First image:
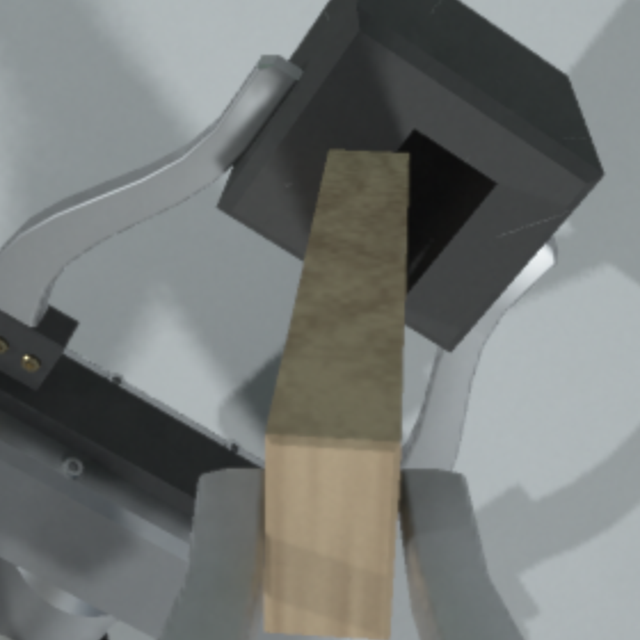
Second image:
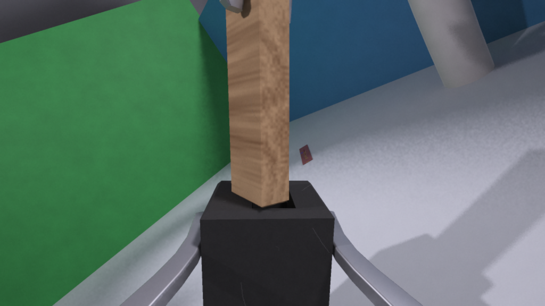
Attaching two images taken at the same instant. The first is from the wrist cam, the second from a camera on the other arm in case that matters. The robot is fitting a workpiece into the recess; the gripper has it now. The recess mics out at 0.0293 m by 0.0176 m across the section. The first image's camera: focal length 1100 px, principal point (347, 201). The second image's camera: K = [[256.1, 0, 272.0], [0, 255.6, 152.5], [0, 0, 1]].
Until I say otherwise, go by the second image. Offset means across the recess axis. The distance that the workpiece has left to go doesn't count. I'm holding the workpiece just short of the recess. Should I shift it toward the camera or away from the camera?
I should shift it away from the camera.
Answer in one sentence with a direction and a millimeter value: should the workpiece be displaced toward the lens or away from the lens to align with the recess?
It should be displaced 4 mm away from the lens.
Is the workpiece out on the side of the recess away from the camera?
No
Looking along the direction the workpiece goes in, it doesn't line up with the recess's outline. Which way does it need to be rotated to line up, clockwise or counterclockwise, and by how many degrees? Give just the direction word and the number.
clockwise 32
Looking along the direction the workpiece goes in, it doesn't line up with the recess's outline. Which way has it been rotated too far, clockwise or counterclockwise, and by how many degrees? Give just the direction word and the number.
counterclockwise 32
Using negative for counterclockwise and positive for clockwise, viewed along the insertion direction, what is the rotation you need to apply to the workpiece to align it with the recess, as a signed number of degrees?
+32°
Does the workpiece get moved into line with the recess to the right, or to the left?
right
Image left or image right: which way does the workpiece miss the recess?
Image left
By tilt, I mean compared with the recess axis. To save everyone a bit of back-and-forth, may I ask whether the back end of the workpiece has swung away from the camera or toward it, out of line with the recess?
Away
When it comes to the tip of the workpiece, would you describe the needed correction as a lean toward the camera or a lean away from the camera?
Away
